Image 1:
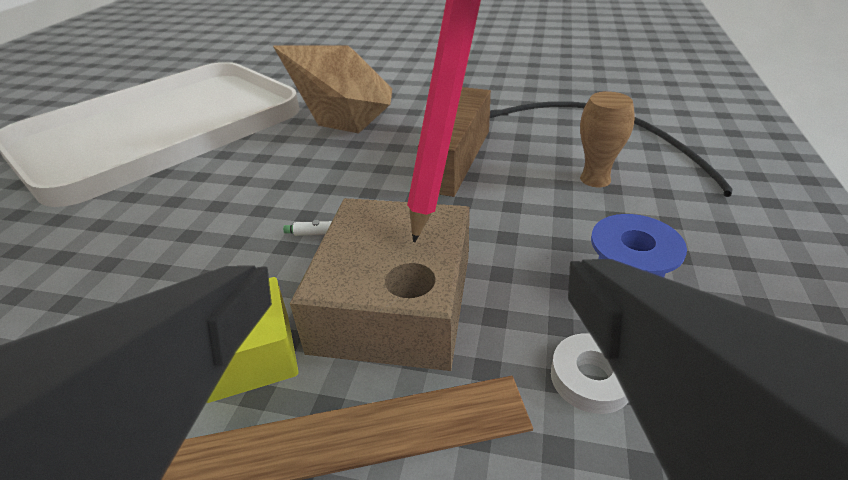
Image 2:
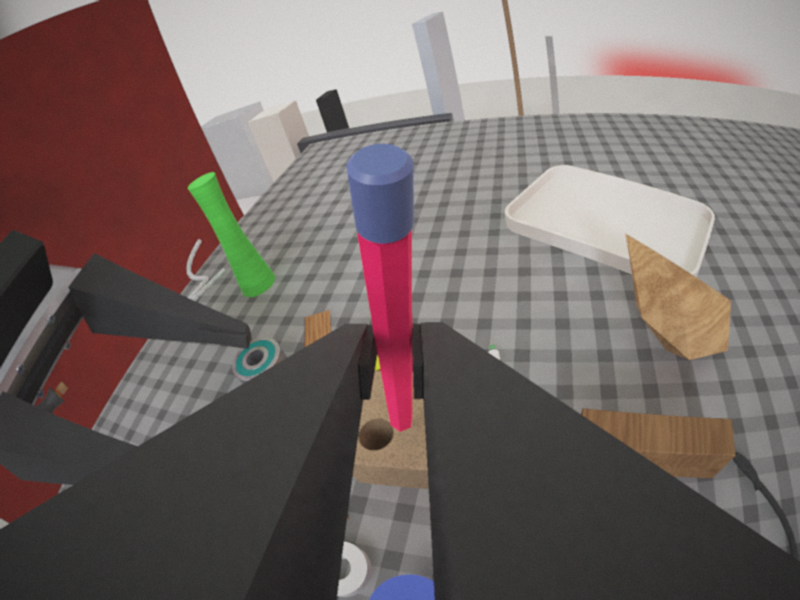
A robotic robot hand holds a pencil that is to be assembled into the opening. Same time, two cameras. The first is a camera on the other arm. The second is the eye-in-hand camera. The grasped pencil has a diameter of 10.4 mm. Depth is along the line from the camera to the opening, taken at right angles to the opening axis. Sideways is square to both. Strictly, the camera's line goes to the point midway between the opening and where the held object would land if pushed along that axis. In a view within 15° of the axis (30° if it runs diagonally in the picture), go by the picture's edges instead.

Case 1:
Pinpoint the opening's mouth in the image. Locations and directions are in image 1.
(410, 280)
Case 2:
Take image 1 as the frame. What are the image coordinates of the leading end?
(414, 241)
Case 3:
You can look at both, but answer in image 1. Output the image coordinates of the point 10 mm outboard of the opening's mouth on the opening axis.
(408, 259)
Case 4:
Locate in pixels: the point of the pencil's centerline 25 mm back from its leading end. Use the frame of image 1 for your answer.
(426, 179)
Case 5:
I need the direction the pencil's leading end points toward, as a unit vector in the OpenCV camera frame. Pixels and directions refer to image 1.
[-0.19, 0.88, 0.43]
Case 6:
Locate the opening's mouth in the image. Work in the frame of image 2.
(375, 434)
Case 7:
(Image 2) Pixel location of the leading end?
(402, 429)
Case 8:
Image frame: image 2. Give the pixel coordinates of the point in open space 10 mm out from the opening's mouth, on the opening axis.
(369, 424)
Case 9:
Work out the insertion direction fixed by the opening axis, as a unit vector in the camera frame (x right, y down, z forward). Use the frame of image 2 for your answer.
[0.23, 0.71, 0.66]
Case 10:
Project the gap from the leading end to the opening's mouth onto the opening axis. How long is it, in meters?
0.006 m
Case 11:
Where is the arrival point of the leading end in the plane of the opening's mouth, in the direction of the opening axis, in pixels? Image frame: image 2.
(405, 434)
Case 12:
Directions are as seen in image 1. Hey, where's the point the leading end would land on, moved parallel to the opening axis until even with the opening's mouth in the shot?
(415, 253)
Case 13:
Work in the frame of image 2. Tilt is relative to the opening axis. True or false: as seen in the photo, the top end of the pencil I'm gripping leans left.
False
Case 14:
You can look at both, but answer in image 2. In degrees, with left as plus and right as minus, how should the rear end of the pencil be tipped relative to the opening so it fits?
+5°
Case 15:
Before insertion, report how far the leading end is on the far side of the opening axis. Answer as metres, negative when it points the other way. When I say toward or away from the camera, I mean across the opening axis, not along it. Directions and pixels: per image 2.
-0.008
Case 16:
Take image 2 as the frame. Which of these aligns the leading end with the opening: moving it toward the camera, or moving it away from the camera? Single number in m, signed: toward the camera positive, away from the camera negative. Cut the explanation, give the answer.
-0.008
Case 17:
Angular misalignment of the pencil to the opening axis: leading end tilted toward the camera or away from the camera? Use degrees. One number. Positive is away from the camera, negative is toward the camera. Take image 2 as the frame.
17
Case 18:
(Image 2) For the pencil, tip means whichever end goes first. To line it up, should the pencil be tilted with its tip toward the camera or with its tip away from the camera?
Tilt it 17° with its tip toward the camera.
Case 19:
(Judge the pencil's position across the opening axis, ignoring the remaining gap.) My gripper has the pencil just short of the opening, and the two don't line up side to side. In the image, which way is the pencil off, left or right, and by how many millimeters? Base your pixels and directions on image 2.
Right, 12 mm
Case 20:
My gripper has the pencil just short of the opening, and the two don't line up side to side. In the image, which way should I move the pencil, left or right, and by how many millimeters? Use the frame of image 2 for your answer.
Left, 12 mm
